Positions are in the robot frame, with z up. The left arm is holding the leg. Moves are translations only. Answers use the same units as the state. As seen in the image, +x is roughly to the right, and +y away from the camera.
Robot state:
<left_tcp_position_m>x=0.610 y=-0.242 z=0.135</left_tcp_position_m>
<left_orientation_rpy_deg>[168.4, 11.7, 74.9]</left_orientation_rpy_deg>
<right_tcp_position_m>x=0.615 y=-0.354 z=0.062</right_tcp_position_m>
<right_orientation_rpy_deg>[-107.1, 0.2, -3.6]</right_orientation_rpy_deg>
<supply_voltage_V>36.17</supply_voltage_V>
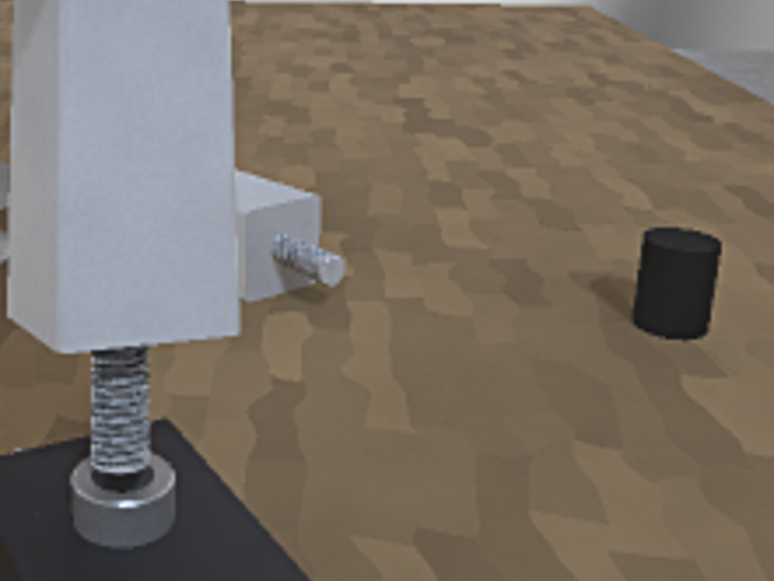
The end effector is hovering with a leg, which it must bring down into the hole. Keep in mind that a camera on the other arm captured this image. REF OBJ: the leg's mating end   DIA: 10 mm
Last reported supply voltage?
36.17 V
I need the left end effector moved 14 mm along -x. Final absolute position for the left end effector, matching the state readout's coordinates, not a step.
x=0.596 y=-0.242 z=0.135
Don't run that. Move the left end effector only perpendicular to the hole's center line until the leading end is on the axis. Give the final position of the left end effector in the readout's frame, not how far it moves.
x=0.610 y=-0.241 z=0.135
